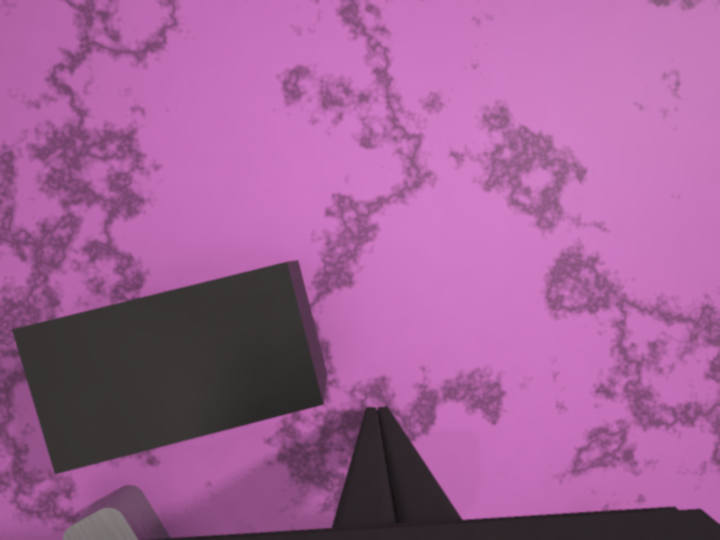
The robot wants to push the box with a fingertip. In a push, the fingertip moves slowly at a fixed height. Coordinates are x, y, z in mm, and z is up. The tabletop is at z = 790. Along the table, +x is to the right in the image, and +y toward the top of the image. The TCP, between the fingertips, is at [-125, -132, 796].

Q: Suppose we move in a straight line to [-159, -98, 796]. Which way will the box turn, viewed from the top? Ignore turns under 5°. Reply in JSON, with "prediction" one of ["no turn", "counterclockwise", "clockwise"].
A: {"prediction": "counterclockwise"}

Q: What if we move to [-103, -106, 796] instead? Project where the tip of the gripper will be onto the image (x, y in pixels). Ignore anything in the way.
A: [438, 351]
